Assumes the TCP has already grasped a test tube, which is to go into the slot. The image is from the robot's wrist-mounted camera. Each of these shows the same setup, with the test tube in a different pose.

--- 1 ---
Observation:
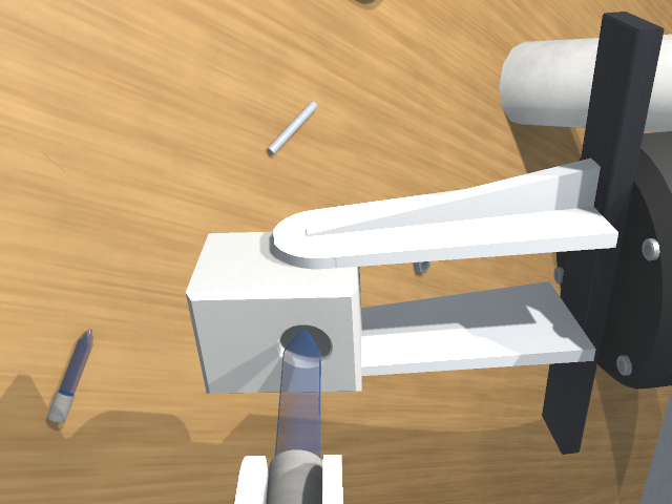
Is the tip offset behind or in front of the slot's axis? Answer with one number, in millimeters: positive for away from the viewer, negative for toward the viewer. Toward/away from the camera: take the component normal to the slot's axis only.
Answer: -4.7
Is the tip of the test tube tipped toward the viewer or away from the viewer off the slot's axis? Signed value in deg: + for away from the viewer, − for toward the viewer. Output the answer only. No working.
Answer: -2
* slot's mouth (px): x=304, y=347
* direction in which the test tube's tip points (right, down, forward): [-0.01, -0.55, 0.83]
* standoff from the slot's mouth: 0.8 mm

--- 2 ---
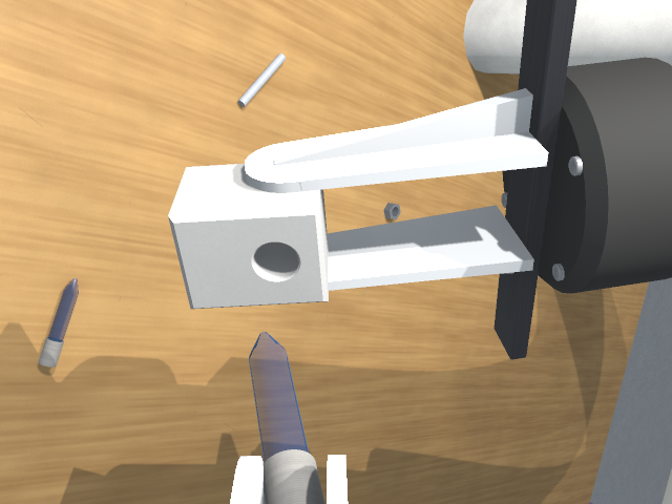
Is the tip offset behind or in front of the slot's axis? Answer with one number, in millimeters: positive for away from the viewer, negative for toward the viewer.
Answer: -0.7
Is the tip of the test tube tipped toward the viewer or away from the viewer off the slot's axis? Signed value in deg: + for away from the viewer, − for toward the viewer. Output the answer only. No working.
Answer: 3
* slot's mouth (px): x=276, y=262
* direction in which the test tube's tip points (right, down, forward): [-0.21, -0.54, 0.81]
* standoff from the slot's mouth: 29.0 mm

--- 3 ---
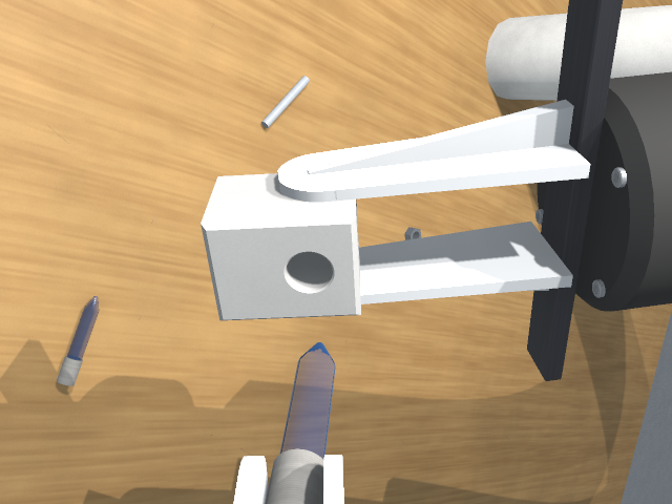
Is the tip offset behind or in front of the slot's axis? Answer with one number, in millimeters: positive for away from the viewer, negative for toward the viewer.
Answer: 3.9
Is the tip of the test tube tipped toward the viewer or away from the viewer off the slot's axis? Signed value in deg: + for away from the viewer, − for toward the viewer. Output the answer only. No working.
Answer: 4
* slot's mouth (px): x=309, y=272
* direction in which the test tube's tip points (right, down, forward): [0.07, -0.47, 0.88]
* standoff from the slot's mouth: 23.3 mm

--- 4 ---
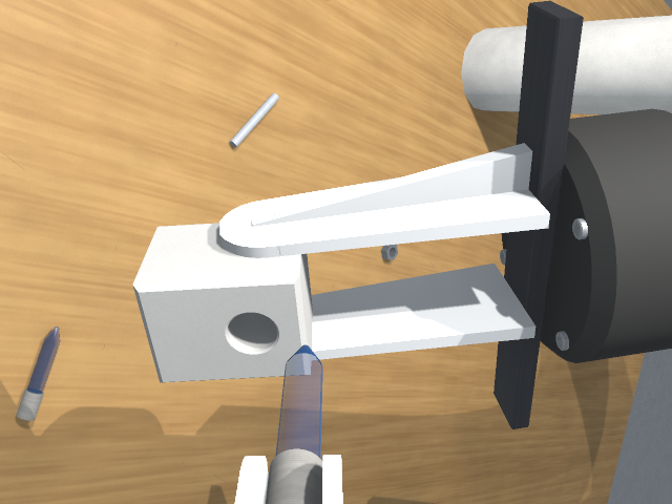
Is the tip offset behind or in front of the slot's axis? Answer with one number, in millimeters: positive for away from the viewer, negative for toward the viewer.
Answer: -2.4
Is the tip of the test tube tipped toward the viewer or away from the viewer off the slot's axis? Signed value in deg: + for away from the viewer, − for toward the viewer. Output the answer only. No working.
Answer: 5
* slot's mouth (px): x=252, y=333
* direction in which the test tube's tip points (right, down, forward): [0.00, -0.46, 0.89]
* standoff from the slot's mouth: 6.5 mm

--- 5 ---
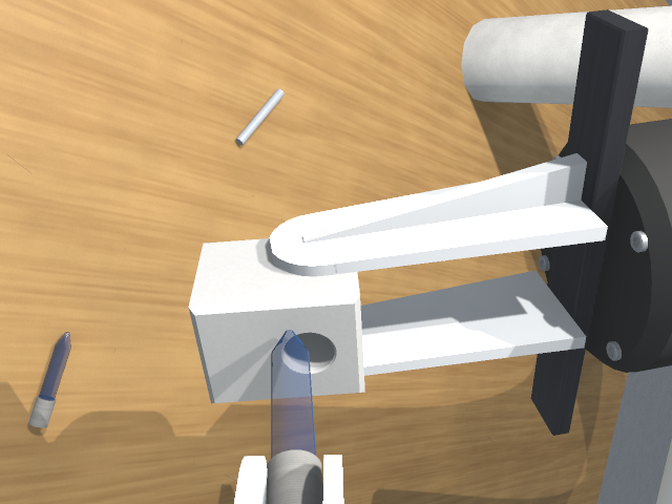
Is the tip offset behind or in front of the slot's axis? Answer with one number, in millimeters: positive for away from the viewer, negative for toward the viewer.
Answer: -7.1
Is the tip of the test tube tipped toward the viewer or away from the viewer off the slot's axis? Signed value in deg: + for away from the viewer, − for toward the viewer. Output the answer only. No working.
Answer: 0
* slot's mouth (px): x=308, y=353
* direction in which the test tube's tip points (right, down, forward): [-0.08, -0.55, 0.83]
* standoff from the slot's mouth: 1.1 mm

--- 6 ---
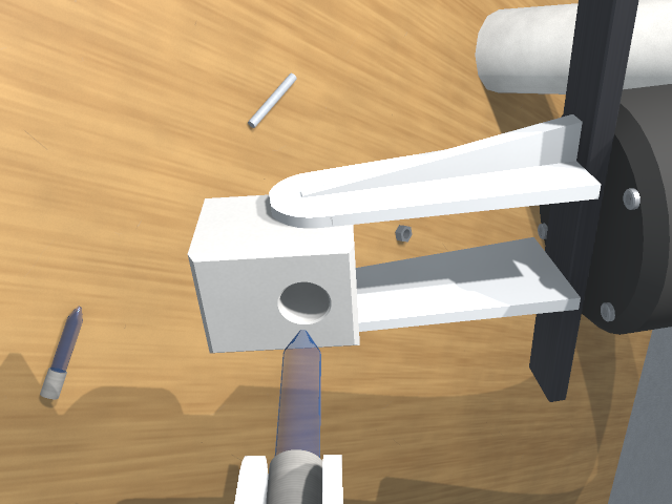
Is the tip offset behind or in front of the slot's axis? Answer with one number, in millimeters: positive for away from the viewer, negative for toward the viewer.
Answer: 0.0
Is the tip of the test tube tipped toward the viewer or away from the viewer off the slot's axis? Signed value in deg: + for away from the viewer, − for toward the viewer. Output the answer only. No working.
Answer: 0
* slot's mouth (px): x=304, y=303
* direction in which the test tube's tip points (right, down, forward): [-0.01, -0.55, 0.83]
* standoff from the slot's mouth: 10.6 mm

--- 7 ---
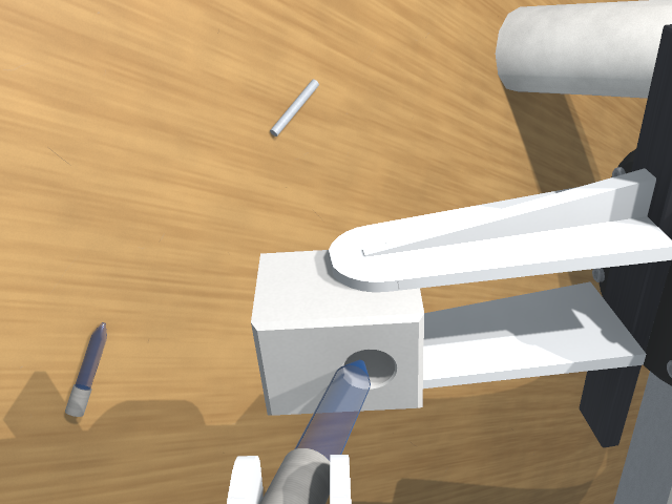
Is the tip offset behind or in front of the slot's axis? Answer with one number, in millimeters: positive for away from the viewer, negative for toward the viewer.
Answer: -2.6
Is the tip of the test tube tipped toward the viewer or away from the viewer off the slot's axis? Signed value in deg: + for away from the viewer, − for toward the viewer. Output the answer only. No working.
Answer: 14
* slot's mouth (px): x=369, y=369
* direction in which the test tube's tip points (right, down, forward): [0.28, -0.37, 0.88]
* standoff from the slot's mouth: 0.5 mm

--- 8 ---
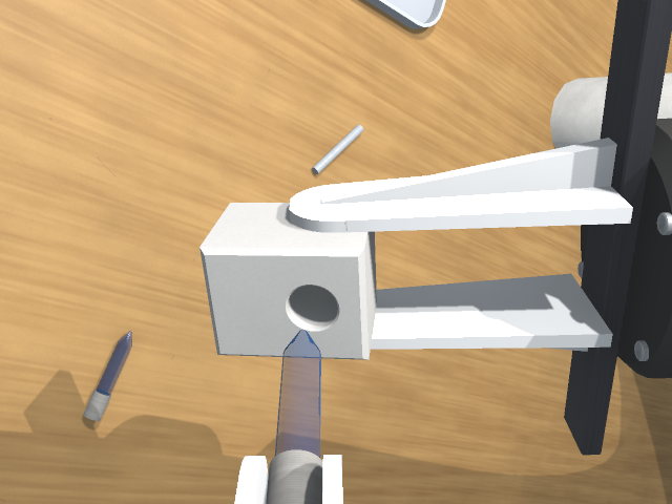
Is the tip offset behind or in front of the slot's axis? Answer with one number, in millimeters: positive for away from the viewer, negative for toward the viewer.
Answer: 2.0
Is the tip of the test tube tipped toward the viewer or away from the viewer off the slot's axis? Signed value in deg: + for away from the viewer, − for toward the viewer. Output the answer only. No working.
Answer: -4
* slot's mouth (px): x=312, y=308
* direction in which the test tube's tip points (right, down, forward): [-0.01, -0.55, 0.83]
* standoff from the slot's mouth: 7.6 mm
